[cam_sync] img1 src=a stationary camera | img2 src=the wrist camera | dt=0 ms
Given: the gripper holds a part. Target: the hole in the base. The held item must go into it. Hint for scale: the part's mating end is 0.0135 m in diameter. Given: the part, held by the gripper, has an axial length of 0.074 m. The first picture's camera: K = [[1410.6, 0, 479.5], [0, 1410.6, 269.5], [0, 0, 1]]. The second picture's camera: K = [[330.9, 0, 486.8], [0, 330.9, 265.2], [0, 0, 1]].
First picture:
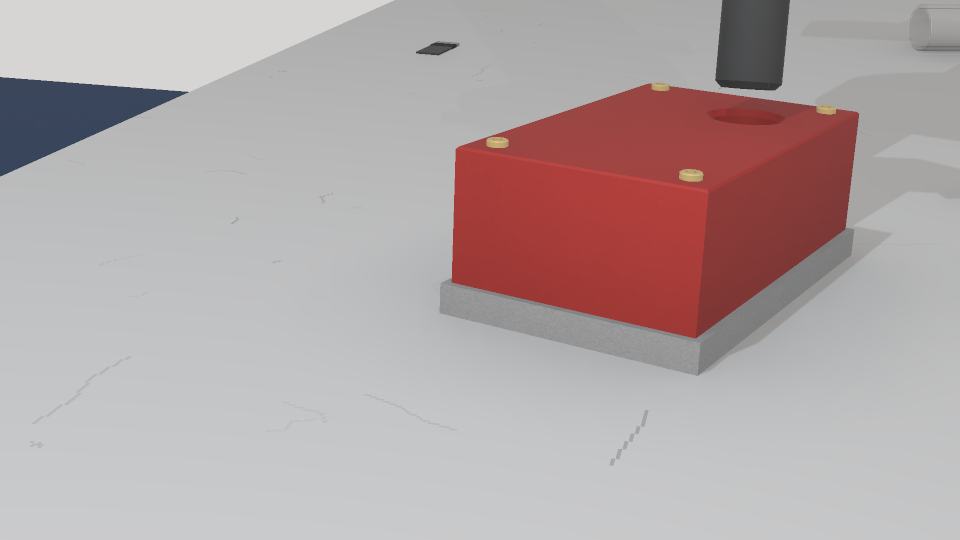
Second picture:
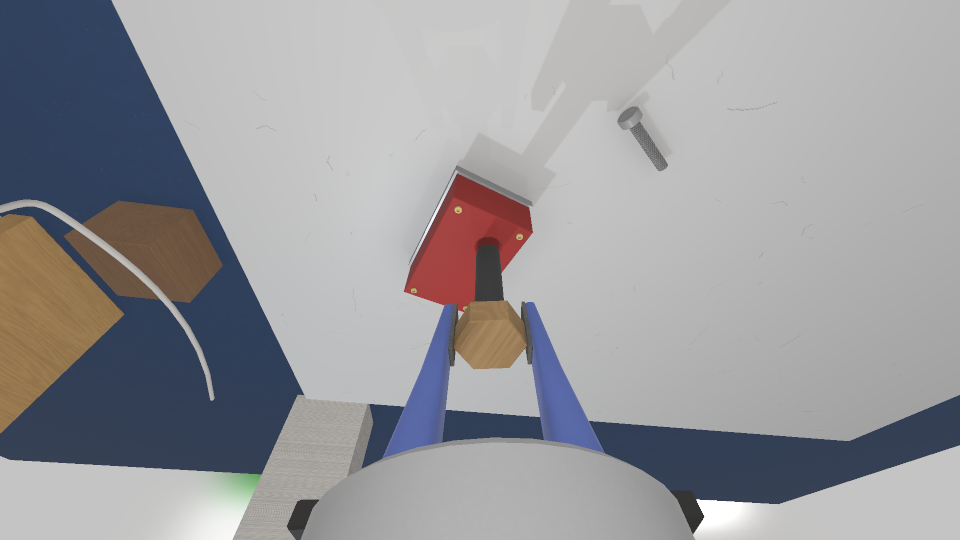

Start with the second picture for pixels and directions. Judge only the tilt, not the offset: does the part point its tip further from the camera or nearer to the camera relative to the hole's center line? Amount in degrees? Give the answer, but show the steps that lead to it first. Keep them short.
If it were straight, the part would be seen about 41° from end-on
It's seen about 29° from end-on
Its back end leans 41 - 29 = 12° nearer to the camera, so its tip points further from the camera
Answer: Further, 12°
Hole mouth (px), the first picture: [745, 116]
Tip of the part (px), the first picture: [747, 88]
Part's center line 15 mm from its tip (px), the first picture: [754, 14]
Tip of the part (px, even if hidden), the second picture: [488, 253]
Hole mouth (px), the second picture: [488, 247]
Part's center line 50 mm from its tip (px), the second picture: [489, 308]
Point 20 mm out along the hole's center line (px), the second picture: [487, 271]
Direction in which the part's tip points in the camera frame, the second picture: [-0.01, -0.51, 0.86]
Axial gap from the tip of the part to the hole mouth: 5.8 mm
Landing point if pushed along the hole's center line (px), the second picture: [488, 247]
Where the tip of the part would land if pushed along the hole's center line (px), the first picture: [745, 116]
